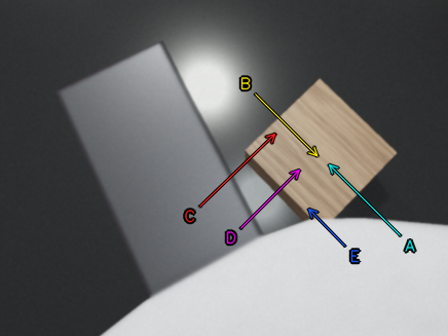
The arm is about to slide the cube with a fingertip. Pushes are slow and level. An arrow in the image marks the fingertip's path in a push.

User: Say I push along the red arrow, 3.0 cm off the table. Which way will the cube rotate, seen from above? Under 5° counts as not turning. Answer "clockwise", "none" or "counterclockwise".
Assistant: clockwise
